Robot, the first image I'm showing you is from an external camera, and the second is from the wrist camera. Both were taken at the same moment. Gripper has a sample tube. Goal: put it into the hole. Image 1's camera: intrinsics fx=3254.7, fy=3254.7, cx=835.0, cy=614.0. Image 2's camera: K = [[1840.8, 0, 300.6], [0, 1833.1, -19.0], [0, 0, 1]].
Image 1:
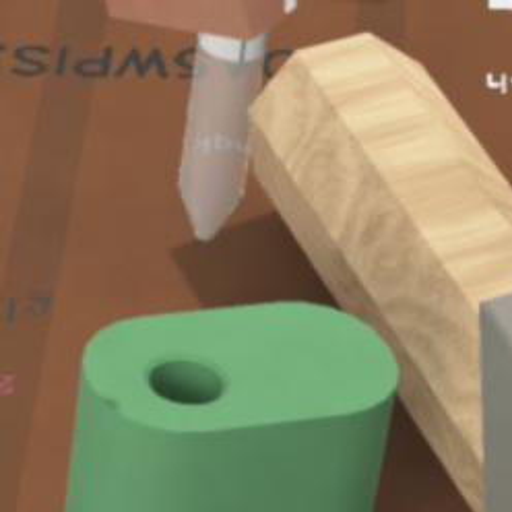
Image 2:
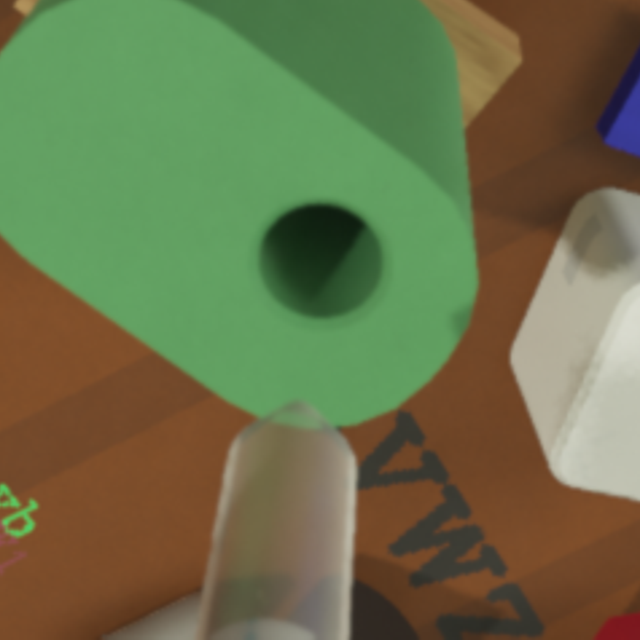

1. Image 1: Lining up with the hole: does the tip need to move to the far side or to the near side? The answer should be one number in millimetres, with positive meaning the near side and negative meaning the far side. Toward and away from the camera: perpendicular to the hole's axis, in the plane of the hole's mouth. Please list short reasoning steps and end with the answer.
Image 1: tip at x=204, y=235, hole at x=186, y=378
Image 2: tip at x=298, y=413, hole at x=320, y=265
Let g be the gap along the axis, d the offset away from image 1's camera, and s the offset to the right in image 1
s ≈ -0.3 mm
In image 1 it looks 19.7 mm out along the axis: 0.8 g + 0.6 d = 19.7
In image 2 it looks -0.5 mm across the axis (right is positive): -0.83 d - 0.55 s = -0.5
Solving: g = 24.0 mm, d = 0.8 mm
So: 0.8
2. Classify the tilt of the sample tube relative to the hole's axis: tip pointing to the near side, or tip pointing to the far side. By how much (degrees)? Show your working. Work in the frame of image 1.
If it were straight, the sample tube would be seen about 56° from end-on
It's seen about 56° from end-on
Its tail end leans 56 - 56 = 0°
So: 0°
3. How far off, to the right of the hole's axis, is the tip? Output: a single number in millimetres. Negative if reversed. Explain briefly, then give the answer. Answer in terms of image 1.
Tip at x=204, y=235, hole at x=186, y=378
Gap along the axis ≈ 24.0 mm
Pushed straight in, it lands at x=184, y=375
Its miss has a component of 2.5 px left
Scale that way ≈ 7.23 px/mm
Offset = 2.5 / 7.23 = 0.3 mm
So: -0.3
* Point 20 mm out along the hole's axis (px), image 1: x=203, y=263
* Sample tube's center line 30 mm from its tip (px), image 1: x=231, y=47
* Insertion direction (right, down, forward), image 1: [-0.24, 0.75, 0.62]
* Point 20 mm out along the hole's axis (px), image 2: x=308, y=378
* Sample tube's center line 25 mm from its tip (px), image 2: x=273, y=626
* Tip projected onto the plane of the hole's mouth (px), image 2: x=313, y=272
